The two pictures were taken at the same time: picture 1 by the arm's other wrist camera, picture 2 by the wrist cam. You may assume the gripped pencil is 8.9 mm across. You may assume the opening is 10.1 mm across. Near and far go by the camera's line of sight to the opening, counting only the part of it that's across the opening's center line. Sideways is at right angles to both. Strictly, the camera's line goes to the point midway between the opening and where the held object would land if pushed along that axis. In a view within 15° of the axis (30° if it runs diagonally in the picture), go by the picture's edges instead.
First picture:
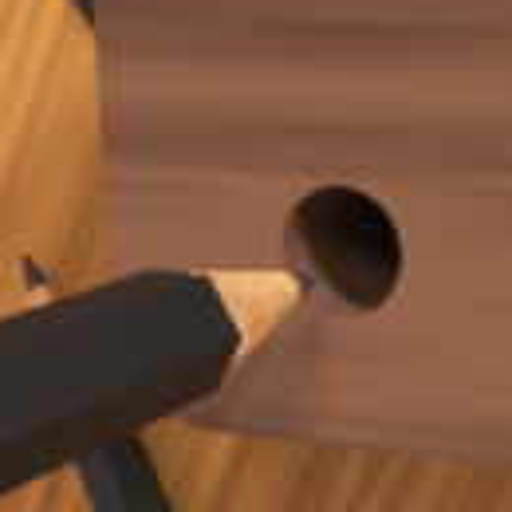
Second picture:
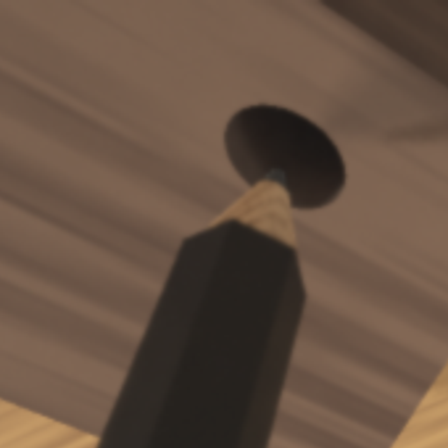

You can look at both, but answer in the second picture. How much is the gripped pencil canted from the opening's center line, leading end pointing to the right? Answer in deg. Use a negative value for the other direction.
-4

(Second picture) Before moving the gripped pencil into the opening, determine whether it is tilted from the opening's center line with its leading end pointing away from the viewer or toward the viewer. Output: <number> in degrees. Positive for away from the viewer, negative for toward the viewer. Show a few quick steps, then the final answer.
If it were straight, the gripped pencil would be seen about 34° from end-on
It's seen about 30° from end-on
Its rear end leans 34 - 30 = 4° toward the viewer, so its leading end points away from the viewer
Final answer: +4

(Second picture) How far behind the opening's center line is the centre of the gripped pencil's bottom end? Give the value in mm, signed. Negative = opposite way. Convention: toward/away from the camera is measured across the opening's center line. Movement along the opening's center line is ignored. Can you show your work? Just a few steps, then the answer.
The second picture: leading end at (278, 173), opening at (286, 159)
The first picture: leading end at (312, 278), opening at (340, 252)
Let g be the gap along the axis, d the offset away from the second picture's camera, and s the offset to the right in the second picture
s ≈ 0.0 mm
In the second picture it looks 1.5 mm out along the axis: 0.54 g + 0.84 d = 1.5
In the first picture it looks 2.6 mm out along the axis: 0.45 g - 0.32 d + 0.84 s = 2.6
Solving: g = 4.8 mm, d = -1.3 mm
Final answer: -1.3
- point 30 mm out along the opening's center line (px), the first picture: (120, 318)
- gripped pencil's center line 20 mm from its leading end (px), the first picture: (149, 345)
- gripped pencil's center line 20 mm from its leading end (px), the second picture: (238, 294)
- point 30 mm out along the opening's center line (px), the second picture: (184, 346)
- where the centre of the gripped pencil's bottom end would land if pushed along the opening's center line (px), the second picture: (292, 148)
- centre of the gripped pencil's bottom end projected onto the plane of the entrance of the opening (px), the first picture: (340, 269)

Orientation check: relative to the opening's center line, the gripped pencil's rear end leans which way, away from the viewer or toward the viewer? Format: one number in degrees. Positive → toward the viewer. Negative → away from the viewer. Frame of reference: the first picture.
-5

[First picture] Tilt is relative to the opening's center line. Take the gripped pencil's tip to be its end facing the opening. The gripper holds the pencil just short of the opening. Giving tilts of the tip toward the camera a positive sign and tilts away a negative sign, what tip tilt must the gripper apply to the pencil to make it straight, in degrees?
-5°

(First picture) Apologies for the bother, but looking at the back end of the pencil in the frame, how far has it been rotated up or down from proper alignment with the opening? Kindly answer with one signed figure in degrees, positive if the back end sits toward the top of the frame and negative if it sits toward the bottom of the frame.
-2°
